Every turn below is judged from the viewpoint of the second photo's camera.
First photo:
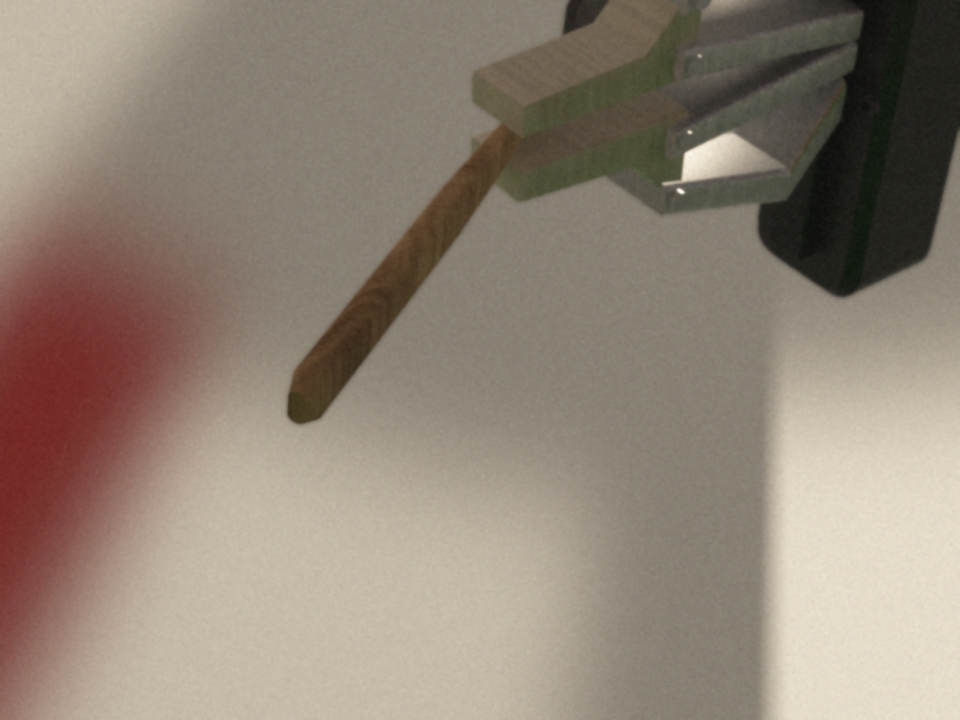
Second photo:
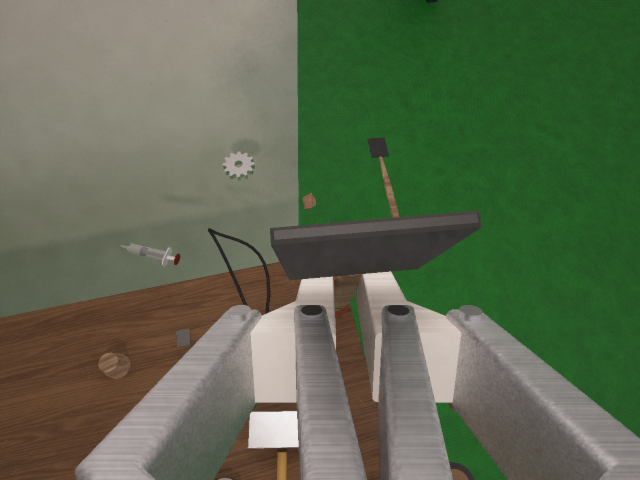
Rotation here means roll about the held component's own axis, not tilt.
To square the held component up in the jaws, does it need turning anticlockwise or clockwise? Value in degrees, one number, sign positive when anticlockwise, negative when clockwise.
-5
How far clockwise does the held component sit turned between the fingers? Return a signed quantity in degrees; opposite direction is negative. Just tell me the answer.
-5
